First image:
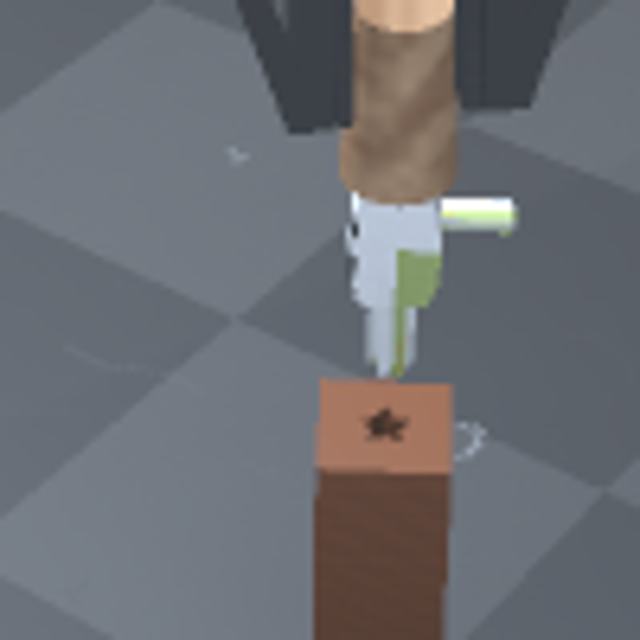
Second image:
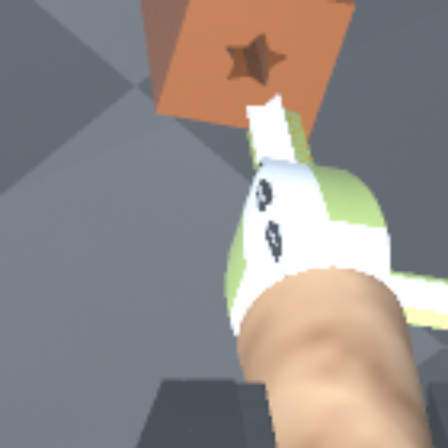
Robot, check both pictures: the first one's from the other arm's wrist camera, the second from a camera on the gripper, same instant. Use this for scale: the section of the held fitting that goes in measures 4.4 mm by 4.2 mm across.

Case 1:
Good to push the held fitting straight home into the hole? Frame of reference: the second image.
Yes. It's lined up and straight, so push it straight in.
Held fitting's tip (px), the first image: [390, 365]
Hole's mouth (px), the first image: [385, 426]
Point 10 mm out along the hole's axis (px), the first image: [388, 348]
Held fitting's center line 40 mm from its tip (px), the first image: [403, 24]
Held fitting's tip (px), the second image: [270, 116]
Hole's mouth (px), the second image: [253, 60]
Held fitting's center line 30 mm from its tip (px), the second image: [338, 406]
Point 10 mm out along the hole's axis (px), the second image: [271, 134]
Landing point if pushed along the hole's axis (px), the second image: [257, 60]
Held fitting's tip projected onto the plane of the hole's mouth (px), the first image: [387, 425]
